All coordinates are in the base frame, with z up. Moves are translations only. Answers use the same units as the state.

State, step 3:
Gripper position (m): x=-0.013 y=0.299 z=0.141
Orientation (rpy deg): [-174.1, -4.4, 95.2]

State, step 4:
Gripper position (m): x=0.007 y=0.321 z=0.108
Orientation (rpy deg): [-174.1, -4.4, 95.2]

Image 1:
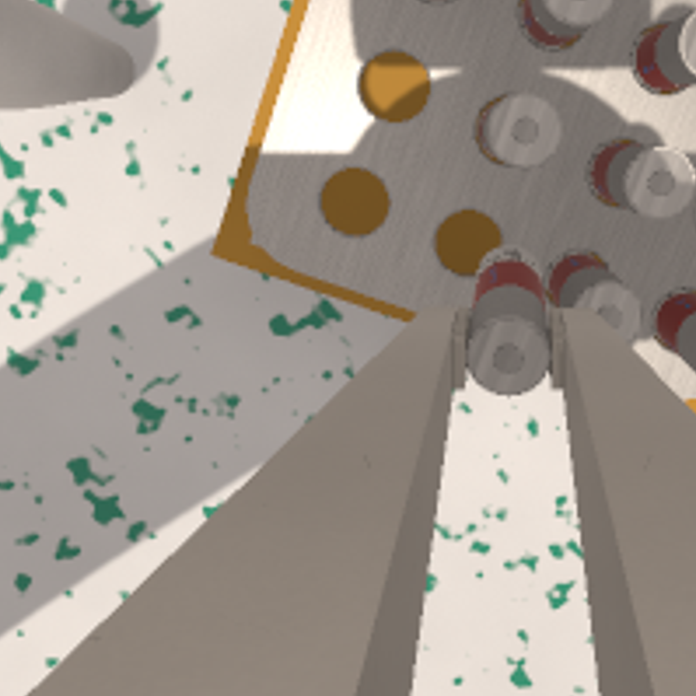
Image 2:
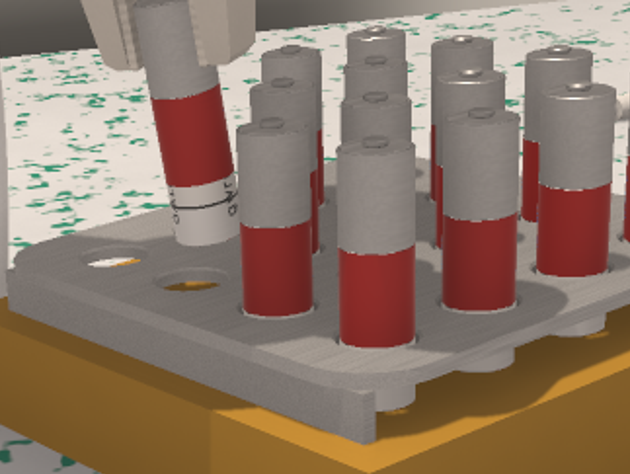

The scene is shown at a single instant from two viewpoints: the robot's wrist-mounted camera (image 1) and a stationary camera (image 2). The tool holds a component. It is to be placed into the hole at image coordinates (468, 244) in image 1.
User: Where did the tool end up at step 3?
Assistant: x=-0.013 y=0.299 z=0.141
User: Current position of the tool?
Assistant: x=0.007 y=0.321 z=0.108
